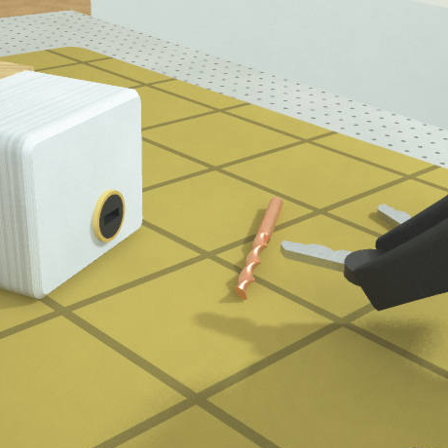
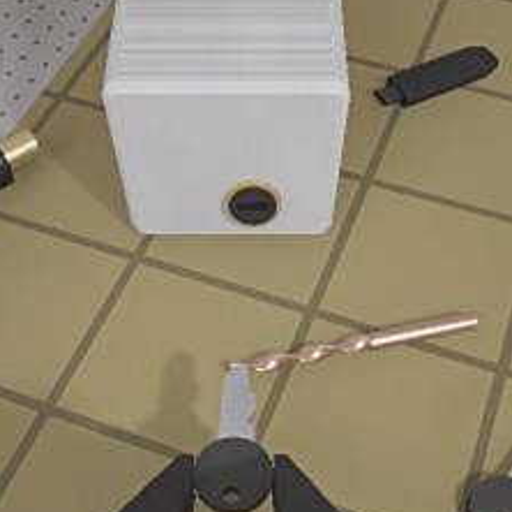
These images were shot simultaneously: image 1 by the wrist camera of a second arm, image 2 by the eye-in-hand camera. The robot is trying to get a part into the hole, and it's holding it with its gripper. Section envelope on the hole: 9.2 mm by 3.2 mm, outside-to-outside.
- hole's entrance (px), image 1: (111, 216)
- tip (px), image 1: (282, 246)
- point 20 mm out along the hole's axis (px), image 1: (165, 229)
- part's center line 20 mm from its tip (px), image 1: (344, 261)
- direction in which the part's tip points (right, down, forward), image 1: [-0.88, -0.24, 0.40]
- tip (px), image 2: (243, 369)
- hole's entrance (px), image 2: (252, 206)
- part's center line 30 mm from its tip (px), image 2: (233, 476)
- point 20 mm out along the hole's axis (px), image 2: (252, 258)
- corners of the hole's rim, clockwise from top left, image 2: (237, 202), (268, 202), (267, 210), (237, 210)
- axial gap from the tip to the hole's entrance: 60.5 mm
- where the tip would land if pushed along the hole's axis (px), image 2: (245, 194)
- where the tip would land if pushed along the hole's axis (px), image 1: (107, 205)

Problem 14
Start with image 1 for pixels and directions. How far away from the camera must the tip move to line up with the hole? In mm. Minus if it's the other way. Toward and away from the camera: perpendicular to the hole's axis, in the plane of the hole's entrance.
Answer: 4.1

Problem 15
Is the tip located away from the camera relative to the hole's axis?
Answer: no

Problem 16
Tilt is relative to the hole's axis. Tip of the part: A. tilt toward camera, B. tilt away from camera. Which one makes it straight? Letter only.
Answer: A

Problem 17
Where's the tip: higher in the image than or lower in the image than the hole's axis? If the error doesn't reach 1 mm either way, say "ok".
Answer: higher

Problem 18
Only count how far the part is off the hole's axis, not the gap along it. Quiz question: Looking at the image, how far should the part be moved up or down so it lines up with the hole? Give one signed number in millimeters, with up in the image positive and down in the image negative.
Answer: -3.0 mm

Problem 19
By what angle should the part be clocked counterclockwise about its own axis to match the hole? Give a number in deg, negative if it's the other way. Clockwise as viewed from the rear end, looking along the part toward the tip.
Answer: 0

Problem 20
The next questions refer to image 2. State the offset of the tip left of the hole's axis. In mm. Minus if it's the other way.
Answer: 2.3

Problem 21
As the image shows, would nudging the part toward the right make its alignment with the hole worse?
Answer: No
